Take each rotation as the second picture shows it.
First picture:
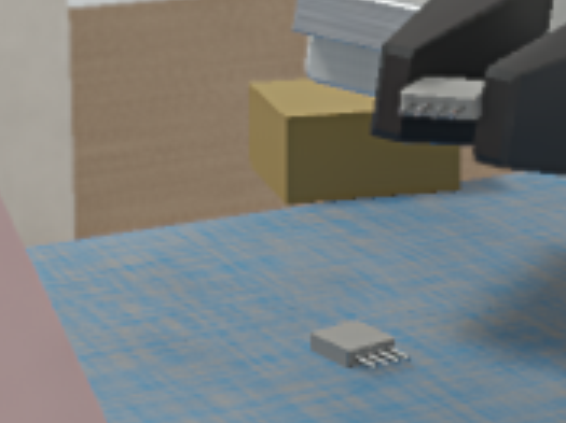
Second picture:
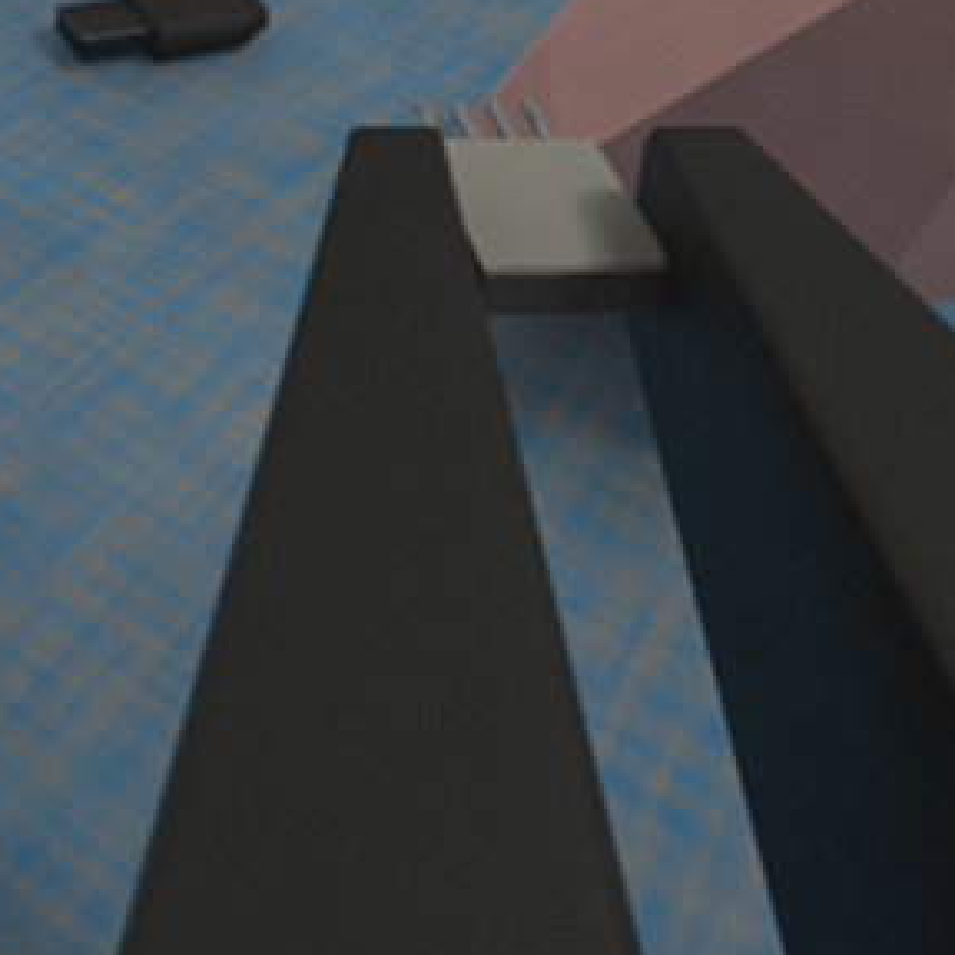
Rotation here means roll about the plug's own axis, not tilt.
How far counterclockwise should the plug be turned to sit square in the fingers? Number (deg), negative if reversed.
6.6
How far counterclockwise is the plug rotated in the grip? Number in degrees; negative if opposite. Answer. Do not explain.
-6.6
